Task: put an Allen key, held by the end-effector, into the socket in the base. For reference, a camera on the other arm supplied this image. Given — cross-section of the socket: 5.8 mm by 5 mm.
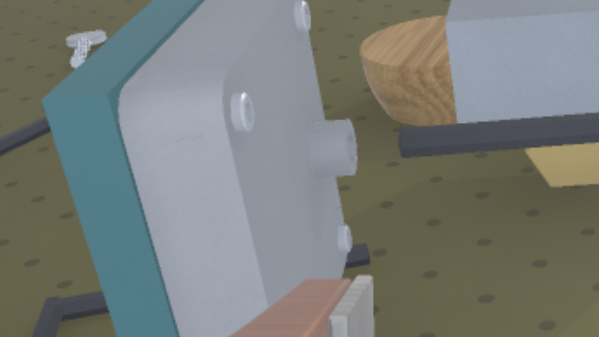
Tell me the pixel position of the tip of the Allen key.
(400, 143)
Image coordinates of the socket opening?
(351, 147)
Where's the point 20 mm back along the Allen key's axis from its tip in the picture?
(513, 134)
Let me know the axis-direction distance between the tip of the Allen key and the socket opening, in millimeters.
9
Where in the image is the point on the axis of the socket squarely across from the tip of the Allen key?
(400, 143)
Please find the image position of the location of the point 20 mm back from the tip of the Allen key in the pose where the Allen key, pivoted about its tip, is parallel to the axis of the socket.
(513, 134)
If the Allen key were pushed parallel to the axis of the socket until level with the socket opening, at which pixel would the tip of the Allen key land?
(351, 147)
